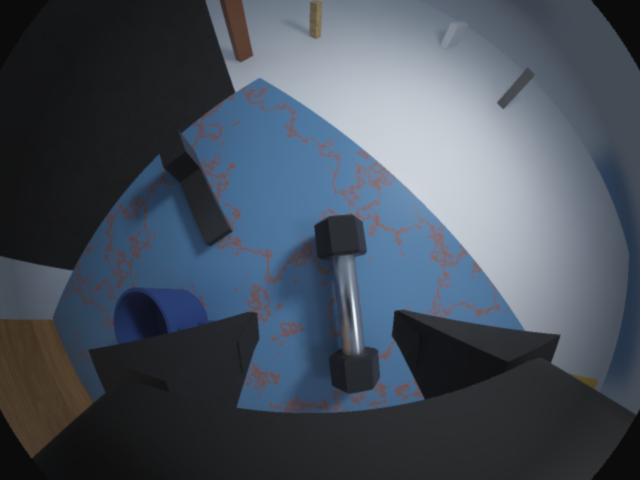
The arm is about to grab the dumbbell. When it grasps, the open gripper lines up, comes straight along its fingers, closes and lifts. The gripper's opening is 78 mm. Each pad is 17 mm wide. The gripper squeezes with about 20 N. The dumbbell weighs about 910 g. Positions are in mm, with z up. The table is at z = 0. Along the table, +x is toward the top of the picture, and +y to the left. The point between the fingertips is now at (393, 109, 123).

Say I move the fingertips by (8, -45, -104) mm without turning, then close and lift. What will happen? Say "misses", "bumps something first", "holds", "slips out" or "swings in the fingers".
holds

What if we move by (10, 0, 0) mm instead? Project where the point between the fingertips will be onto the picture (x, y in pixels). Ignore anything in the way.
(326, 309)

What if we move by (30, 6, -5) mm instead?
(316, 276)
